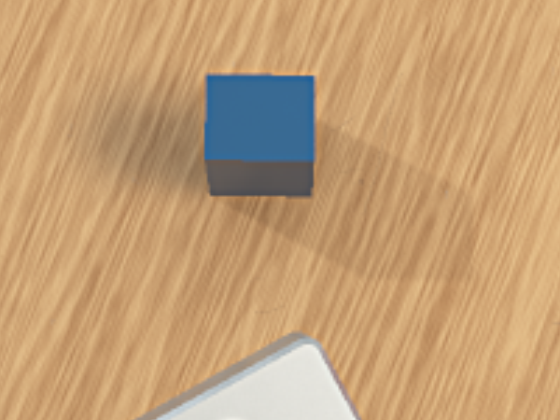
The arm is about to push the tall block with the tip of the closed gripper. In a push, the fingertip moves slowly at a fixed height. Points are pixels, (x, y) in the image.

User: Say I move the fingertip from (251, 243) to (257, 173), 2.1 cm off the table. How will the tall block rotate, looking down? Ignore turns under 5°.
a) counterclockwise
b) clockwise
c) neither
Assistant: c
